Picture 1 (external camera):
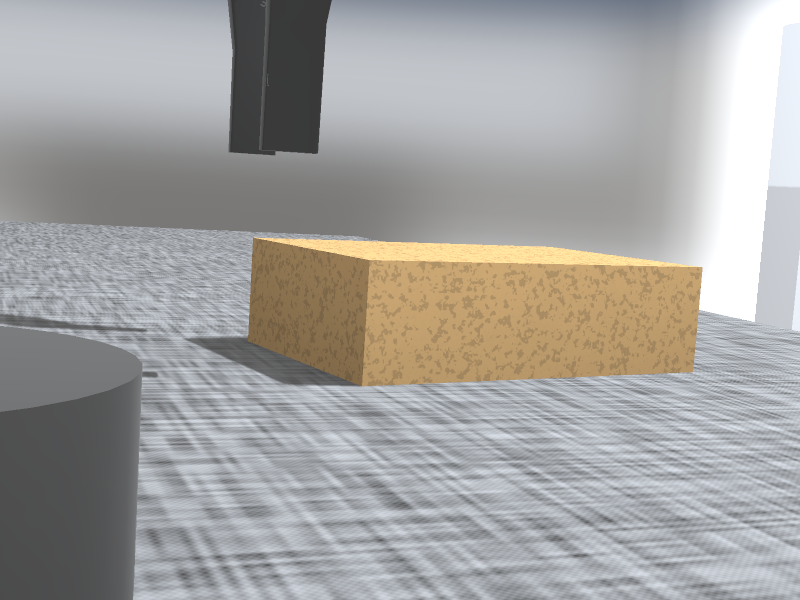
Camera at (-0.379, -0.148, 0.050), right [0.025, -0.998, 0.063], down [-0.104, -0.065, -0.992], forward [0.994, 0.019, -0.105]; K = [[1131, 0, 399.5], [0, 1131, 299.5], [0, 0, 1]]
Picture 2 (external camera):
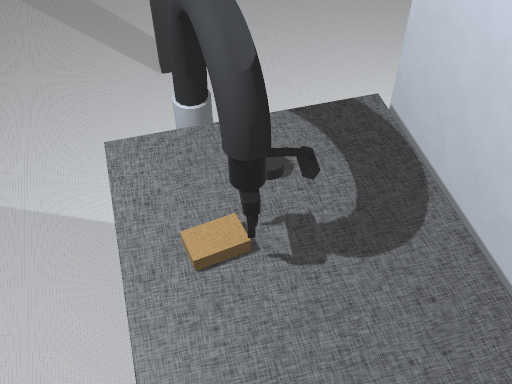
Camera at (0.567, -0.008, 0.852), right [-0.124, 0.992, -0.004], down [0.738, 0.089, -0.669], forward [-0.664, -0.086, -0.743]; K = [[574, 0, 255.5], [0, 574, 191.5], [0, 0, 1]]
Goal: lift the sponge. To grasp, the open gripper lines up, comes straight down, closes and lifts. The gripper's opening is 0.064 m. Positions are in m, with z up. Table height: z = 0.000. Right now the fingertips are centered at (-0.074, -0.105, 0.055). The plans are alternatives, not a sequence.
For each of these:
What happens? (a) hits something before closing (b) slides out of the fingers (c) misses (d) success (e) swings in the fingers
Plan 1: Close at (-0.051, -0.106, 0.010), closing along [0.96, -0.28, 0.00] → b
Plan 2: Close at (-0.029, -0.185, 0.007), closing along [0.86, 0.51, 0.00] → a
